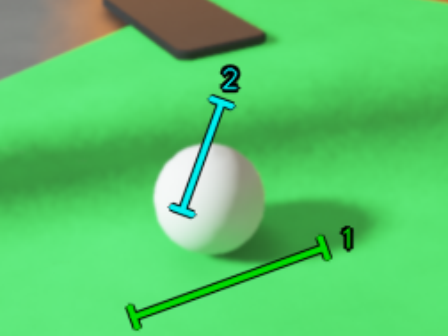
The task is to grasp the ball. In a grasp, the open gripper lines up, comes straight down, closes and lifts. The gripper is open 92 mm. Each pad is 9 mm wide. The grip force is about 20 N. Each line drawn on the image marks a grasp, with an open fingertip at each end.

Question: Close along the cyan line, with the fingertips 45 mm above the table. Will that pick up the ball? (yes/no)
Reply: no
